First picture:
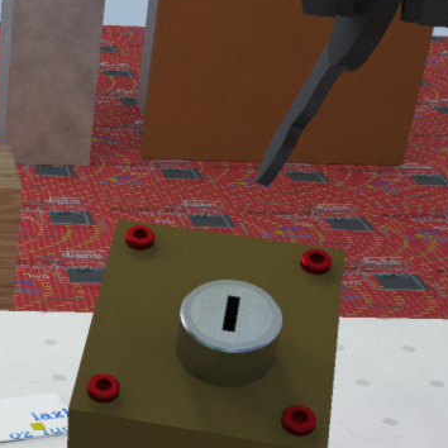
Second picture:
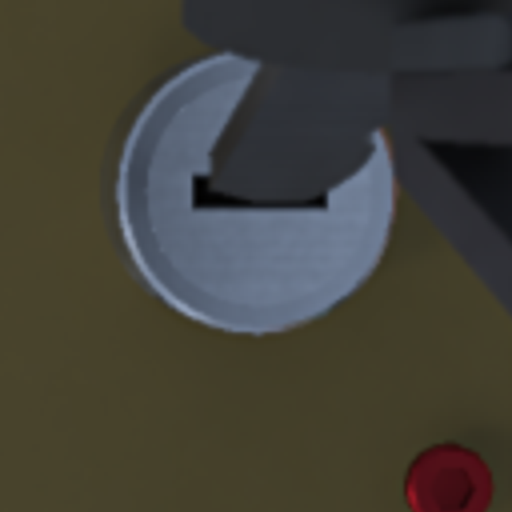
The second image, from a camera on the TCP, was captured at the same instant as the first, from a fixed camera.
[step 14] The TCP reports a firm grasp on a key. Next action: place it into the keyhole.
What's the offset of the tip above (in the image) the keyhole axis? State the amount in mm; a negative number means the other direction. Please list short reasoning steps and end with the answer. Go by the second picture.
Tip at x=279, y=184, keyhole at x=260, y=191
Gap along the axis ≈ 28.8 mm
Pushed straight in, it lands at x=200, y=170
Its miss has a component of 21.6 px up in the image
Scale that way ≈ 15.49 px/mm
Offset = 21.6 / 15.49 = 1.4 mm
So: 1.4

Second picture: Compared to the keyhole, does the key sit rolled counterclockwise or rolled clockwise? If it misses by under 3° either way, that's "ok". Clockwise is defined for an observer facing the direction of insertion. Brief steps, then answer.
Across its tip, its midline runs from x=256, y=184 to x=303, y=184
Matched to the keyhole, that would run from x=256, y=184 to x=303, y=184
So it's rolled about 0°
So: ok

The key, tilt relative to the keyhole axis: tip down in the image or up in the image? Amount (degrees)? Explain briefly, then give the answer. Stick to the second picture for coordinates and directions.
Tip at x=279, y=184
30 mm back along its center line: x=390, y=21
If it were straight, that would be at x=395, y=204
The difference has a component of 182.4 px up in the image
At about 21.65 px/mm, that's 182.4 / 21.65 = 8.4 mm
Its tail end leans asin(8.4 / 30) = 16° that way, so its tip points down in the image
So: Down, 16°

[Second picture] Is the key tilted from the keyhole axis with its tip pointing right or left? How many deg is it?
0°
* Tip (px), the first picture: x=262, y=179
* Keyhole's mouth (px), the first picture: x=231, y=313
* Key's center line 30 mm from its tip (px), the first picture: x=347, y=36
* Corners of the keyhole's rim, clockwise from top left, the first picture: x=227, y=295, x=240, y=297, x=234, y=332, x=221, y=330
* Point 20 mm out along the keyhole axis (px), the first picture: x=245, y=233
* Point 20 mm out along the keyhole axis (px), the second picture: x=318, y=203
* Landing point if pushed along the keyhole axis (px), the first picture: x=241, y=299
